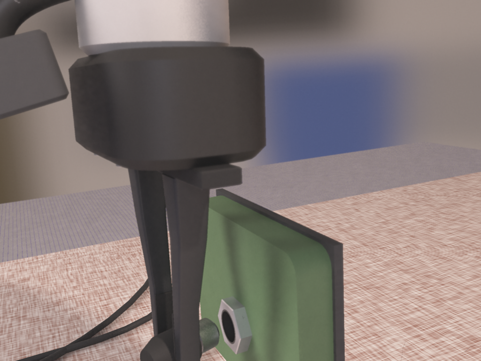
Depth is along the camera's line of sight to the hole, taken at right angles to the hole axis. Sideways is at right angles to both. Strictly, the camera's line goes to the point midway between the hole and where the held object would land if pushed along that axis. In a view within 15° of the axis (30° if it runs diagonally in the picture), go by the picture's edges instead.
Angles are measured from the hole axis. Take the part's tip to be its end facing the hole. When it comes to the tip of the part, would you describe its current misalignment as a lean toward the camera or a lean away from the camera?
Away
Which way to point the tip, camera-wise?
Toward the camera.
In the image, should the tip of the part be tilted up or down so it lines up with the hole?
down
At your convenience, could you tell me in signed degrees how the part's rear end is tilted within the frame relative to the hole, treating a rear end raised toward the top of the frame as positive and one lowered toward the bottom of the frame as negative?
-8°
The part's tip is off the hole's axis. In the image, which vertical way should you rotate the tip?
Down
